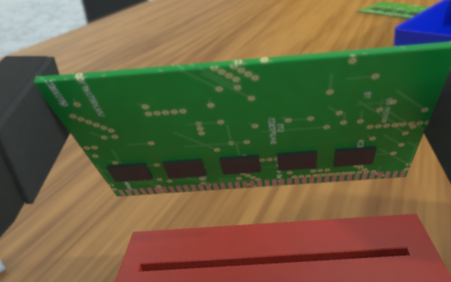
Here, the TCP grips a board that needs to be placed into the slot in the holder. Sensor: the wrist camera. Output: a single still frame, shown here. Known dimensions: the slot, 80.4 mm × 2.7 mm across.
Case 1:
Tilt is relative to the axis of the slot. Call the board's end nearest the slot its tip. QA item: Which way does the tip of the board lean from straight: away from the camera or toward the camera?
The tip leans 26° away from the camera.
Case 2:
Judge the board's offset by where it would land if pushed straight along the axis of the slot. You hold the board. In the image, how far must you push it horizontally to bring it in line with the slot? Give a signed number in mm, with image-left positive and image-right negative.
-2.0 mm
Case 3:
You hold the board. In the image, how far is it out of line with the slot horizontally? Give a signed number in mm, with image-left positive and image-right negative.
+2.0 mm
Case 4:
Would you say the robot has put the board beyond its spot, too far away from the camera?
Yes
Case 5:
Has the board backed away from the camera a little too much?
Yes
